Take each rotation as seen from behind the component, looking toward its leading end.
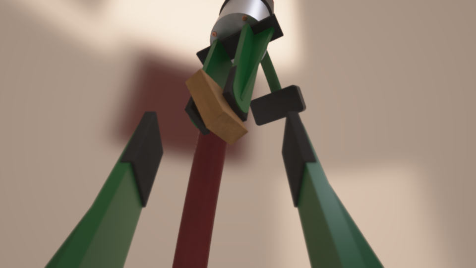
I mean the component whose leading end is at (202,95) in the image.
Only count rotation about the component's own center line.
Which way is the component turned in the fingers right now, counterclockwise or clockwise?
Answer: clockwise

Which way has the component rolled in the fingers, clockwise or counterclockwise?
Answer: clockwise
